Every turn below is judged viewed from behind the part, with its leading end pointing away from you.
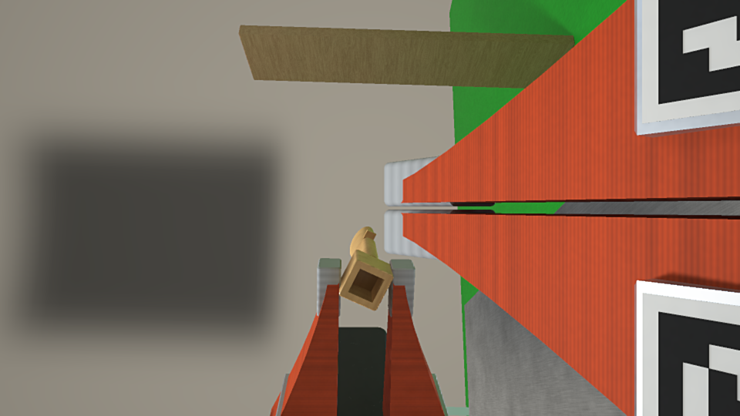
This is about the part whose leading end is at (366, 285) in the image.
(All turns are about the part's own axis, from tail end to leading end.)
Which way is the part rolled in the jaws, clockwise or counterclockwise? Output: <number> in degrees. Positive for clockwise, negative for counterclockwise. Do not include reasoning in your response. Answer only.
-25
